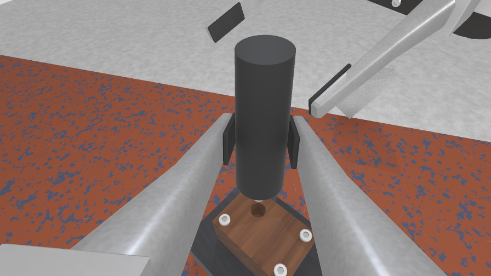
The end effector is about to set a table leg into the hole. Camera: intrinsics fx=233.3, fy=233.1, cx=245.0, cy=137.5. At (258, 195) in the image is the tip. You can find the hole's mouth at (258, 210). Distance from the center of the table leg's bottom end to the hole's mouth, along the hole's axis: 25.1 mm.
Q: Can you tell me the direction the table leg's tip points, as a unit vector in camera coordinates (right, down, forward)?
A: [0.02, 0.67, 0.74]

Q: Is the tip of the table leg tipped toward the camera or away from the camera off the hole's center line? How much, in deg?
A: 0°

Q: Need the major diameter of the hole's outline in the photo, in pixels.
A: 15 px

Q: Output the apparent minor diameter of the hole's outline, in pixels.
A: 14 px

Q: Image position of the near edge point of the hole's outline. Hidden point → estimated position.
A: (257, 217)

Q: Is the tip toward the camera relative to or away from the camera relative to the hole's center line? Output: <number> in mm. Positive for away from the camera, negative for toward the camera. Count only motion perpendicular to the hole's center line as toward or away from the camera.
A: -3.1

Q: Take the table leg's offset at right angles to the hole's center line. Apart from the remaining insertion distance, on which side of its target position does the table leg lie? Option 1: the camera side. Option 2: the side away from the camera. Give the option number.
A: 1

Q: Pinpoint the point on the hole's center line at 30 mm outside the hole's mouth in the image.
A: (259, 185)

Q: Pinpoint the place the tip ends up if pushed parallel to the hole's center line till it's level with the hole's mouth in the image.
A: (257, 214)
